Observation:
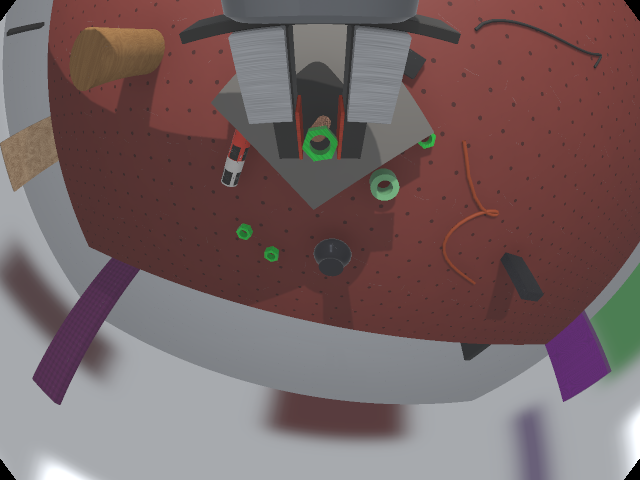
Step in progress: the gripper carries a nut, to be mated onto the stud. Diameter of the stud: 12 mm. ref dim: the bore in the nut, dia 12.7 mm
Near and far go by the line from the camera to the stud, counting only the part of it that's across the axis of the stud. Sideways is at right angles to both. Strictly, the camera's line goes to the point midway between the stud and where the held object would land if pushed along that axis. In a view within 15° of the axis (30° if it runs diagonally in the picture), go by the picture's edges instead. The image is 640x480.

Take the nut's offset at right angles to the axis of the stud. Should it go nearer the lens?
Yes
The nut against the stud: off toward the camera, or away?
away
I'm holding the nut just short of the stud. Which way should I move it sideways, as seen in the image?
Left.
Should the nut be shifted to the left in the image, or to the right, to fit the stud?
It should be shifted to the left.
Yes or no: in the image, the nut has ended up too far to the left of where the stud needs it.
No
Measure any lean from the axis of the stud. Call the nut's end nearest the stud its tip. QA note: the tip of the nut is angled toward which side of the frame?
Left
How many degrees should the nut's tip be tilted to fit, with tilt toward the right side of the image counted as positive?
6°
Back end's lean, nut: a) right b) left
a
